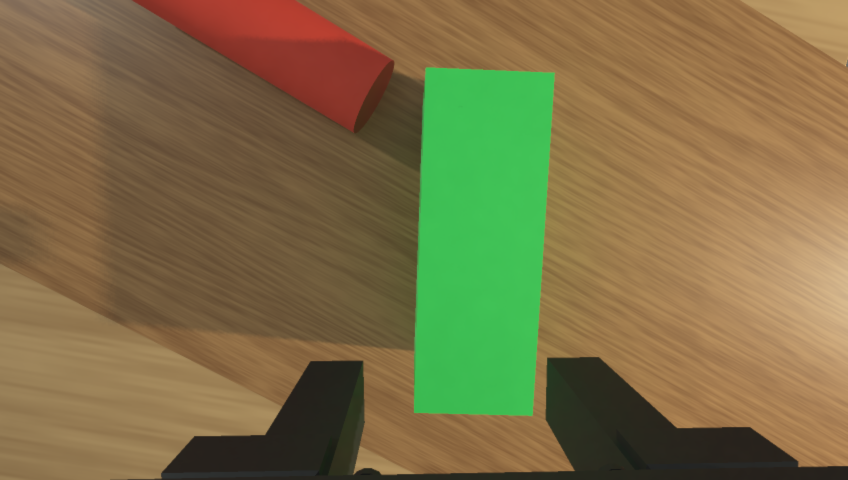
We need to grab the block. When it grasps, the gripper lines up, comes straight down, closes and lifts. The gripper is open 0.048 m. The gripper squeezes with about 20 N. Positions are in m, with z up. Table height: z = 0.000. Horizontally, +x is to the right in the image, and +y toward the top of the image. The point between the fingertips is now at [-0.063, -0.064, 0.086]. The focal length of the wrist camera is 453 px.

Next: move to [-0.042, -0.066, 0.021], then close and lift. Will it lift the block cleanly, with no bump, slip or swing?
No.
